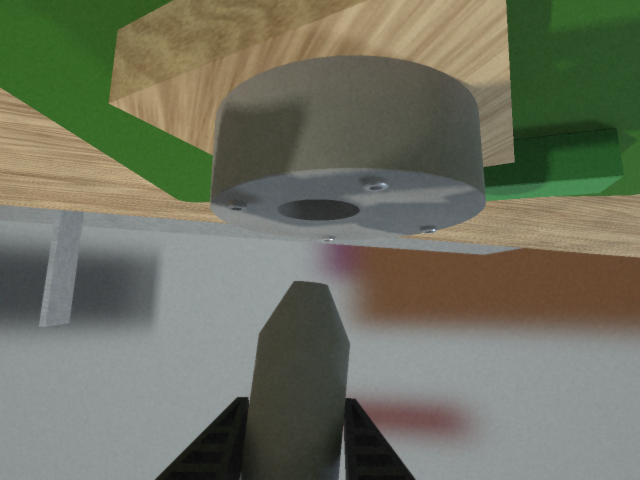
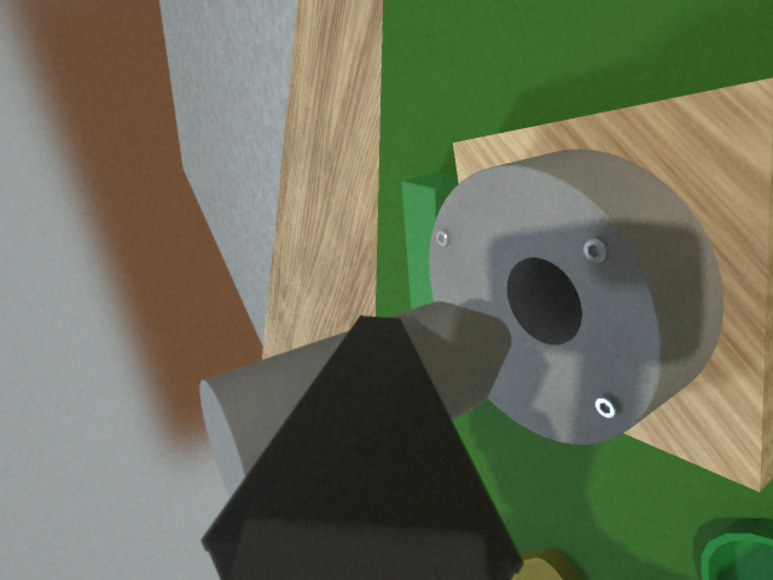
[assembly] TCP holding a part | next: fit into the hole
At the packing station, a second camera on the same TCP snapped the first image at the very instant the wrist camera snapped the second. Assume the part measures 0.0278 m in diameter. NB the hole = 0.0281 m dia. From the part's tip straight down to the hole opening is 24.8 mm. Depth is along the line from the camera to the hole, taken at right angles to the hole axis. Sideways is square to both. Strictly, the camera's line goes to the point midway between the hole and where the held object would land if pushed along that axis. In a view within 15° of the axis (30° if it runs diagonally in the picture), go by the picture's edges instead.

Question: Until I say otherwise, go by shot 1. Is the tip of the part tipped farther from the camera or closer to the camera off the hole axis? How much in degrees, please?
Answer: Farther, 1°
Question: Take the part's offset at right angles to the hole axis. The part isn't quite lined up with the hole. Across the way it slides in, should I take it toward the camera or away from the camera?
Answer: away
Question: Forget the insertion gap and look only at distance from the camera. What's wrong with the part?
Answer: Too close to the camera.
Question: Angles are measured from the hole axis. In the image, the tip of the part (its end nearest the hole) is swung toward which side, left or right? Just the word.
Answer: right
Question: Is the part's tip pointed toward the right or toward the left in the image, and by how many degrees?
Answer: Toward the right, 6°
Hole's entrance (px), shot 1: (318, 211)
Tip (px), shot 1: (310, 283)
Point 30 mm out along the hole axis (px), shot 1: (317, 300)
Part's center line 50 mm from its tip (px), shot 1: (291, 458)
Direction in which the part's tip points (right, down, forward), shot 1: [0.11, -0.97, 0.22]
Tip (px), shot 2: (495, 335)
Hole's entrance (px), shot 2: (541, 301)
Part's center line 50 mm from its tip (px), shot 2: (334, 404)
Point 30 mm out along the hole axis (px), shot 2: (467, 335)
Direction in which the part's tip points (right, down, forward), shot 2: [0.81, -0.23, 0.54]
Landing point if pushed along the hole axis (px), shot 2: (556, 306)
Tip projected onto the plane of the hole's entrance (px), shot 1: (311, 207)
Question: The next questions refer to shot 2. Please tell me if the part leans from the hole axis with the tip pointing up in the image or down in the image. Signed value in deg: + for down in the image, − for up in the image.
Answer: 2
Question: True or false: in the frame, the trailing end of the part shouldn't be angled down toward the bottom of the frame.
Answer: False
